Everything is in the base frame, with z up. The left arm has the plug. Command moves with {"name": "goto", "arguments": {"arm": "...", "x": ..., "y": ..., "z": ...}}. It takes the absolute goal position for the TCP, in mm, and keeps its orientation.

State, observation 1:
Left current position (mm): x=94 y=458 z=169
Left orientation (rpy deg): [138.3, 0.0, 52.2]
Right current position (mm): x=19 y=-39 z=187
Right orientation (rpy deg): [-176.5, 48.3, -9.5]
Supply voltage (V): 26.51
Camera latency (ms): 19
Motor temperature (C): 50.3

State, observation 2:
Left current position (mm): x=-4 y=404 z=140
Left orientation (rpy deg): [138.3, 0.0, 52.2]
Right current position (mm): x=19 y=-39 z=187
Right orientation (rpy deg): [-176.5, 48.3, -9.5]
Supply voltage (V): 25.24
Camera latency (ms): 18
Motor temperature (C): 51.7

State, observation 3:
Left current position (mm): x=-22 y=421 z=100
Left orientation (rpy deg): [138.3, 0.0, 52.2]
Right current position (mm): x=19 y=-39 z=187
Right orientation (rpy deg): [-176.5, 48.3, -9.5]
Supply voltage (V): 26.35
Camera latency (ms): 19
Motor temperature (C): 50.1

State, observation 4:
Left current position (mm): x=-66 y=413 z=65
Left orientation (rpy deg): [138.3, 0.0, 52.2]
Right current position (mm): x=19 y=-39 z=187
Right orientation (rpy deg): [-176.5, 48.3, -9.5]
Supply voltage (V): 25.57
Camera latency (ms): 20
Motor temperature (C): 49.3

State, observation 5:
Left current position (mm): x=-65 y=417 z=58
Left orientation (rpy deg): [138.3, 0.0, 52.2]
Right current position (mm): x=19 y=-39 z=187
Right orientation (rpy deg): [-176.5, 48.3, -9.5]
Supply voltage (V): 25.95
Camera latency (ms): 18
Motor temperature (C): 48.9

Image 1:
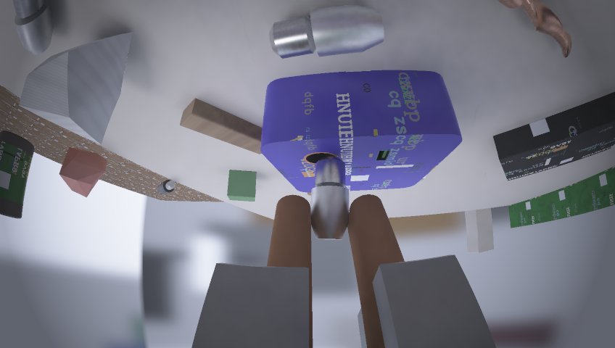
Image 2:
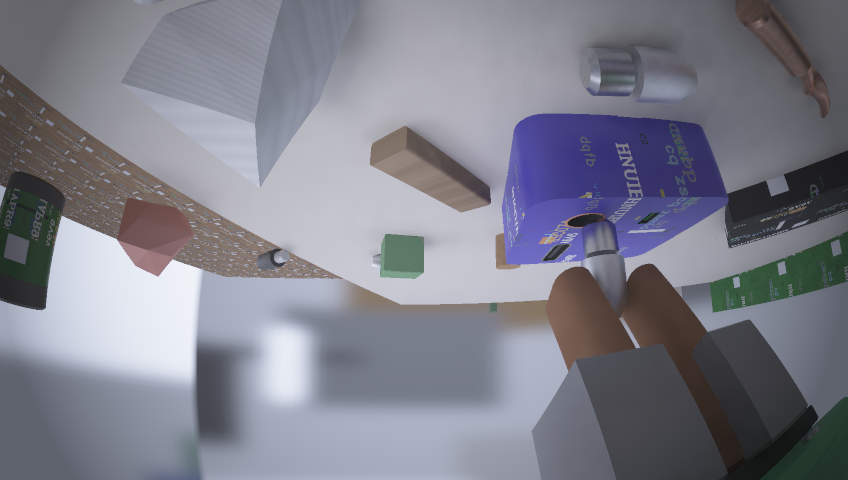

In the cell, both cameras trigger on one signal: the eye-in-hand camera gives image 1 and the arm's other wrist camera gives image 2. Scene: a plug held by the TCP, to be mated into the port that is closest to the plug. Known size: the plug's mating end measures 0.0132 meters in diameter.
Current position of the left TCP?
x=-65 y=417 z=58
